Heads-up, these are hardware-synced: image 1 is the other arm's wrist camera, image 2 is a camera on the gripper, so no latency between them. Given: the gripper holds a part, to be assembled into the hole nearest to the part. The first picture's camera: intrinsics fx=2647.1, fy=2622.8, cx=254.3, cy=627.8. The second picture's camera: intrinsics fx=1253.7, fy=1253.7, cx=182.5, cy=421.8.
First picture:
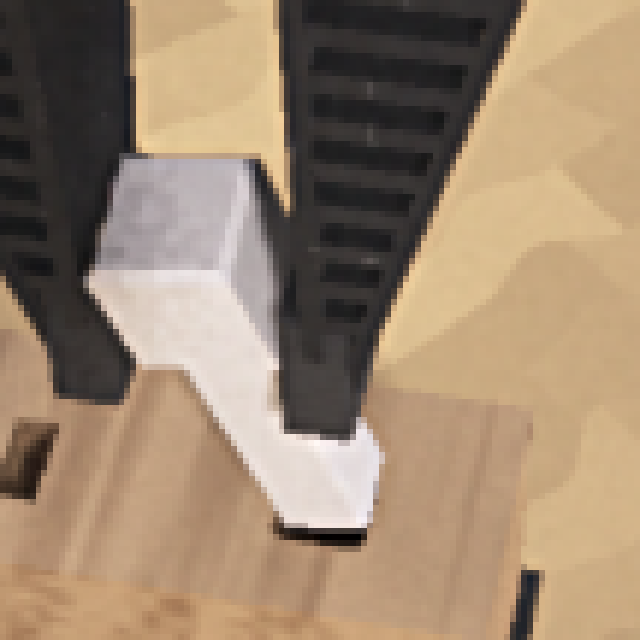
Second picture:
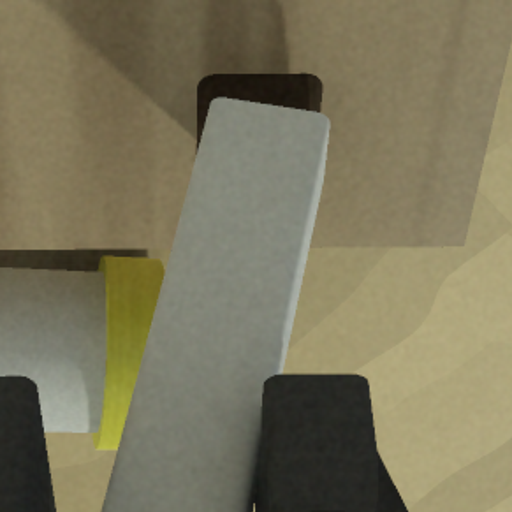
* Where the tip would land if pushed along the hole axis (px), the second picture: [266, 120]
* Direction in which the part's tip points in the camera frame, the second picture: [0.22, -0.88, 0.41]
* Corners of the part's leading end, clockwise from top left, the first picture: [297, 445], [383, 448], [368, 529], [281, 525]
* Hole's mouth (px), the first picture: [325, 506]
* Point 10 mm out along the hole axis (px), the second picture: [262, 202]
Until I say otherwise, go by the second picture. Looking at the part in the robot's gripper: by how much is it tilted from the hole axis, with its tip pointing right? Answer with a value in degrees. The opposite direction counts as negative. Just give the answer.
14
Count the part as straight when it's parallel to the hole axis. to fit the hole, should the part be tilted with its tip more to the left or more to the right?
left
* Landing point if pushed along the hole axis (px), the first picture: [332, 504]
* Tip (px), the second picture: [268, 143]
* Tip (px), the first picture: [332, 486]
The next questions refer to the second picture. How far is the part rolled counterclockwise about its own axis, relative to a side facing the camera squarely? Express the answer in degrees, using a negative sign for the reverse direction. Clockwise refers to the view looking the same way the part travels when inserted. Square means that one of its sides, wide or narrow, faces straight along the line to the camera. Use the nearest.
7
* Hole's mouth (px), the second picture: [258, 125]
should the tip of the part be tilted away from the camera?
yes
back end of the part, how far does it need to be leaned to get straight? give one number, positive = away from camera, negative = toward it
-12°
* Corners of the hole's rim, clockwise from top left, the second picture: [196, 74], [324, 73], [314, 172], [196, 173]
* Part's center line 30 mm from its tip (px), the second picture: [192, 459]
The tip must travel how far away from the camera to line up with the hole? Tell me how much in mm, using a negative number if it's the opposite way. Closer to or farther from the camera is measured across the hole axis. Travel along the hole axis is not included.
0.4
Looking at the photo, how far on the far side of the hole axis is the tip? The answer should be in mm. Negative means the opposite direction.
-0.4
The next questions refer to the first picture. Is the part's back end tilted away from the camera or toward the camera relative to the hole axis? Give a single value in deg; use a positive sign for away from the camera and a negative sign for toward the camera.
-10
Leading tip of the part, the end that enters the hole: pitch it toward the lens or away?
Toward the lens
